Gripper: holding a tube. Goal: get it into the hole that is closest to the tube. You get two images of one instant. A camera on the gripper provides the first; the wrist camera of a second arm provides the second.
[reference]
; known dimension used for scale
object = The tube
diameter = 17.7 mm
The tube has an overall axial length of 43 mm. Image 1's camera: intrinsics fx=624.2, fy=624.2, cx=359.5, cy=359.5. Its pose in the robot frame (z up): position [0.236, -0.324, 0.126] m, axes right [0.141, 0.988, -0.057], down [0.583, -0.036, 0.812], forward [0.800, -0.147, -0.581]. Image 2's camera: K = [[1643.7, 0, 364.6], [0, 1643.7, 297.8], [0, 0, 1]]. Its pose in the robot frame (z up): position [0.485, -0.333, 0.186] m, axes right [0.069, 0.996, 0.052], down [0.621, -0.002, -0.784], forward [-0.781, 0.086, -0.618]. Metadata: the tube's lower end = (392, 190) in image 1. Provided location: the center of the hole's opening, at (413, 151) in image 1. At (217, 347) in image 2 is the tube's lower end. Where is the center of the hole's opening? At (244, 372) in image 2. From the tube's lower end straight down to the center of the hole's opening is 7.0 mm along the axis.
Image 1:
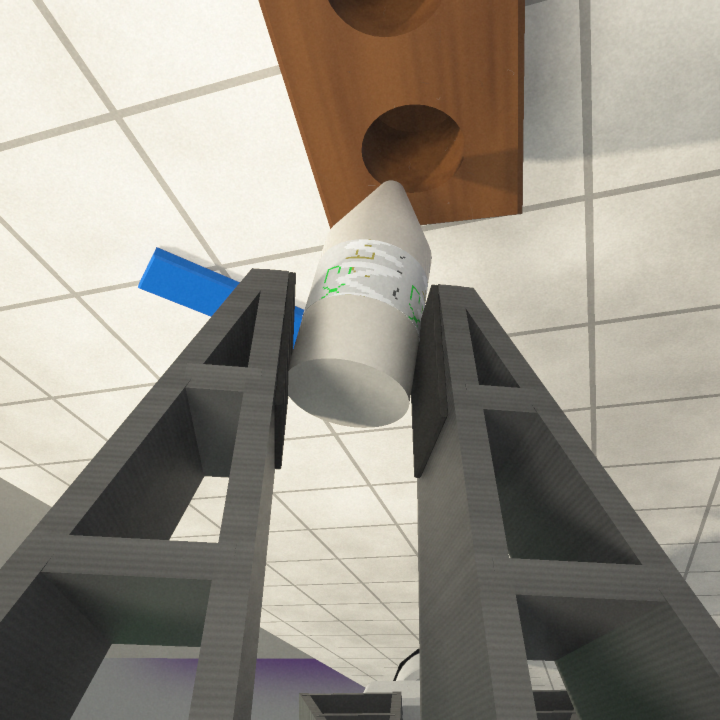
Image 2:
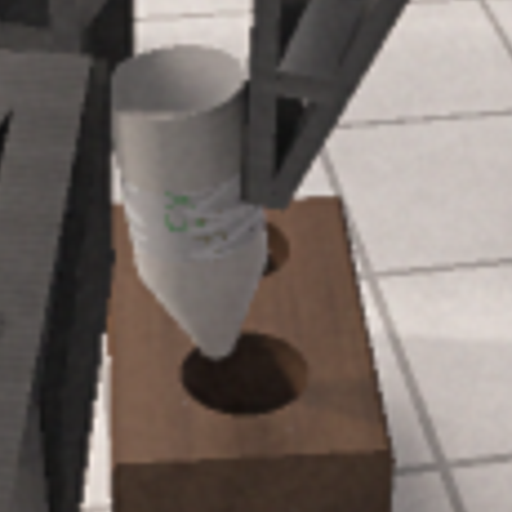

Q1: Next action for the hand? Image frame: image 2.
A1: Swing the tube's tail end 7.0° right, pivoting on its leading end. Move the tube 3.8 mm right and 2.7 mm away from the camera. Then slide it straight in.

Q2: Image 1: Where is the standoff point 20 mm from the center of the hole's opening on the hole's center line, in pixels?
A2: (412, 228)

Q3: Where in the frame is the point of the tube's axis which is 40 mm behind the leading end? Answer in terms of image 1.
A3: (350, 376)

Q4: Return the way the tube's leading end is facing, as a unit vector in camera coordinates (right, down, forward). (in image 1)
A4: [0.18, -0.81, 0.56]

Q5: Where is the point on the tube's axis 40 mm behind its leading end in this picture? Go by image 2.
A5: (177, 103)

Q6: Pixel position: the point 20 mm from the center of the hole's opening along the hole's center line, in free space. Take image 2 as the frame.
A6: (245, 261)

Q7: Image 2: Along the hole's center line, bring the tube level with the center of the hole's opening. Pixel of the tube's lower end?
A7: (218, 385)

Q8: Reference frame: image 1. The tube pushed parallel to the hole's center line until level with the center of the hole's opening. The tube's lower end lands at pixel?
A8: (393, 165)

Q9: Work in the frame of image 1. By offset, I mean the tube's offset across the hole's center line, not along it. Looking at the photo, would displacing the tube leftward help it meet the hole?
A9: No

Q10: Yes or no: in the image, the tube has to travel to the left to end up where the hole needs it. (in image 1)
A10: No

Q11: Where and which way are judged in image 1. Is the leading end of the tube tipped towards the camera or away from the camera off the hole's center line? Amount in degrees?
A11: towards, 0.7°

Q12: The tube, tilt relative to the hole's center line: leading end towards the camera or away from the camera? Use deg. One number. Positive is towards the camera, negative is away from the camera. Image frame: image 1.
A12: +0.7
